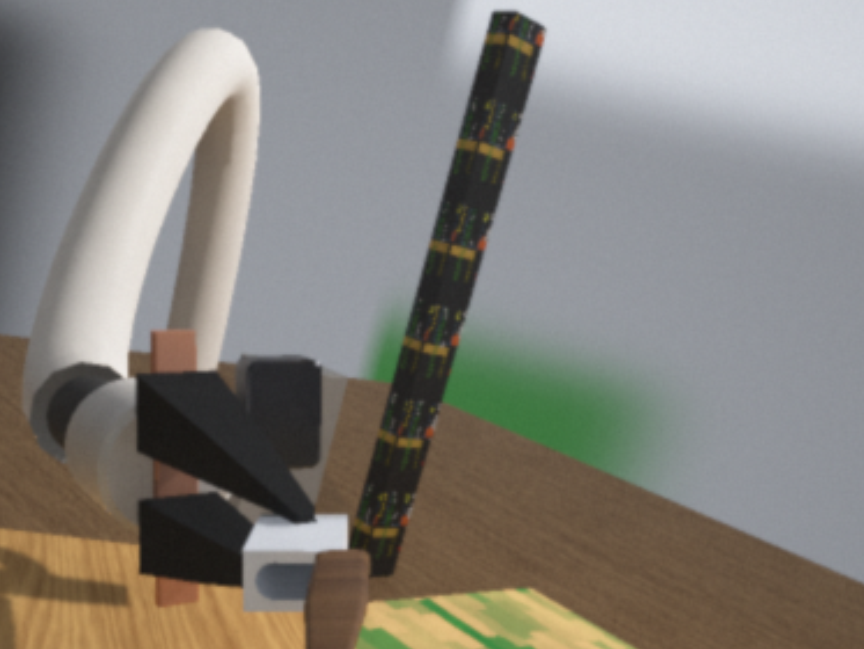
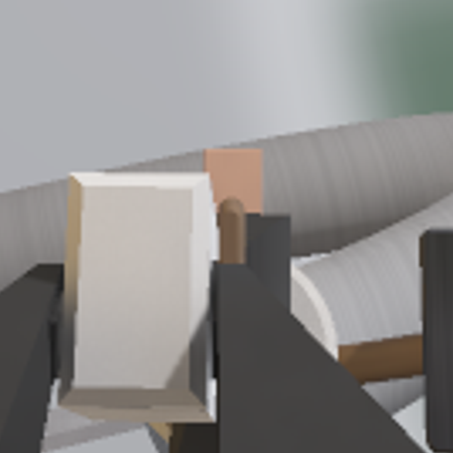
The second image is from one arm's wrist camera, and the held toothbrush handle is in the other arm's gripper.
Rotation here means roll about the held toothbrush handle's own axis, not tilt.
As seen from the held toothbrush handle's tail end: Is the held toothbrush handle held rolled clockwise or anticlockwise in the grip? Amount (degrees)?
Anticlockwise, 1°
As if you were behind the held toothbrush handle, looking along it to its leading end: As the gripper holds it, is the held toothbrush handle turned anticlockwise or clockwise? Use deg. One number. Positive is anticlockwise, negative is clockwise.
+1
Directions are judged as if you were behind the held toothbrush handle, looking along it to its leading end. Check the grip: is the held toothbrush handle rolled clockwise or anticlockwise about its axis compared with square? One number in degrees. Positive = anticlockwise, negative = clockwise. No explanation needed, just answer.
+1
